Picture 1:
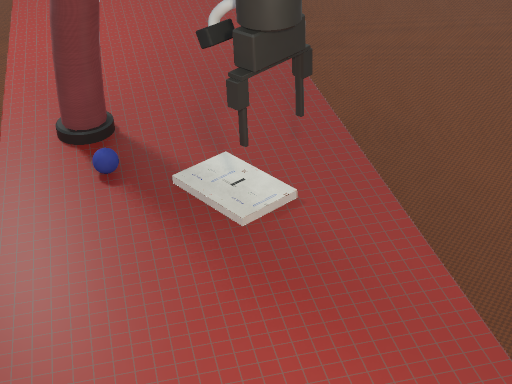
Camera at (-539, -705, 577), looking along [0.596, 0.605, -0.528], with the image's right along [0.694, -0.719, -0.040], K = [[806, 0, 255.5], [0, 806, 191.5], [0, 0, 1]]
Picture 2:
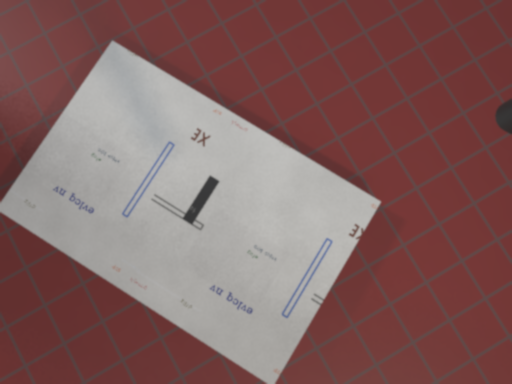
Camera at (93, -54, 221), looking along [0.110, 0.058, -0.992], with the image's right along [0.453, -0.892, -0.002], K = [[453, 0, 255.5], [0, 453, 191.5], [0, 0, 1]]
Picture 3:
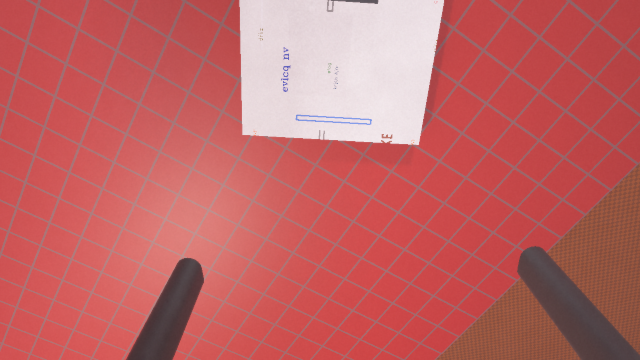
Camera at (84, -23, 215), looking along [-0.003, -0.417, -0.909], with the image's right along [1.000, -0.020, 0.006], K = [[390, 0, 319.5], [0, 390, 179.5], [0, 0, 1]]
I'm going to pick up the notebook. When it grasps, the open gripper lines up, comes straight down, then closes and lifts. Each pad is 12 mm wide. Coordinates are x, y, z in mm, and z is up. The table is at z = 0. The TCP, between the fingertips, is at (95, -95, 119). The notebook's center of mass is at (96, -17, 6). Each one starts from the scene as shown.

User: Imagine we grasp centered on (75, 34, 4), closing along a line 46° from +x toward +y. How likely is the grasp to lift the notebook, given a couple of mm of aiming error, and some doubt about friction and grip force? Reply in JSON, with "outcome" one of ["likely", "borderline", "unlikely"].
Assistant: {"outcome": "unlikely"}

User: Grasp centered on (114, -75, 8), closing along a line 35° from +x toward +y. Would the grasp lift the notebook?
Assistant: No.
